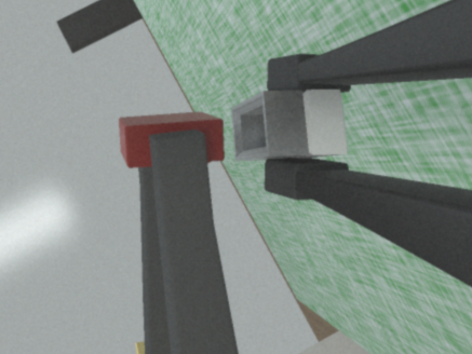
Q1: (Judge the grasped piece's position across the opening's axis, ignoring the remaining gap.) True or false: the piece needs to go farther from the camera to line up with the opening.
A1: True
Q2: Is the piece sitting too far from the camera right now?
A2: No
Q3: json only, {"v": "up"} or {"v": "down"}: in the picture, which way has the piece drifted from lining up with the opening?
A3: {"v": "down"}
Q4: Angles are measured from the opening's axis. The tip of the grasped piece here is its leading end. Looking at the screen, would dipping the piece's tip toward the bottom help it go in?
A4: Yes
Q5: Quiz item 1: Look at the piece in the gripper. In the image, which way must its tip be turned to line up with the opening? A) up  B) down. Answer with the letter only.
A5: B
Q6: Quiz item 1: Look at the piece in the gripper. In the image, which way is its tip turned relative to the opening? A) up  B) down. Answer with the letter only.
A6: A
